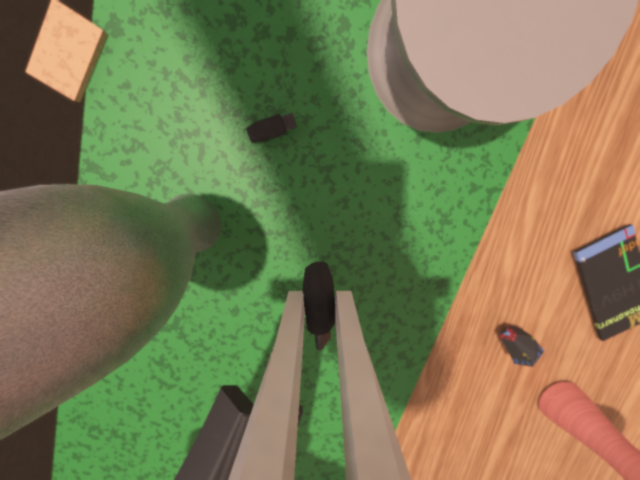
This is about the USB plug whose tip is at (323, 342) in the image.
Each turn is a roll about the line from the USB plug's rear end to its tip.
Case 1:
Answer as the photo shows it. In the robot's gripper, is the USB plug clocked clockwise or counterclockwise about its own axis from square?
clockwise
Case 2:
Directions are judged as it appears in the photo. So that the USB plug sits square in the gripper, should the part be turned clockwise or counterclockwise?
counterclockwise
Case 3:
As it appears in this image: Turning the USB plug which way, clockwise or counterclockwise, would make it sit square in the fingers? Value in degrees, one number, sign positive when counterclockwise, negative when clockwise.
28
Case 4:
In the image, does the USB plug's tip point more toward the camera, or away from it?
away
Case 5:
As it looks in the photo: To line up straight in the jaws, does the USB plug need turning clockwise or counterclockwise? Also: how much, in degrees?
counterclockwise, 28°
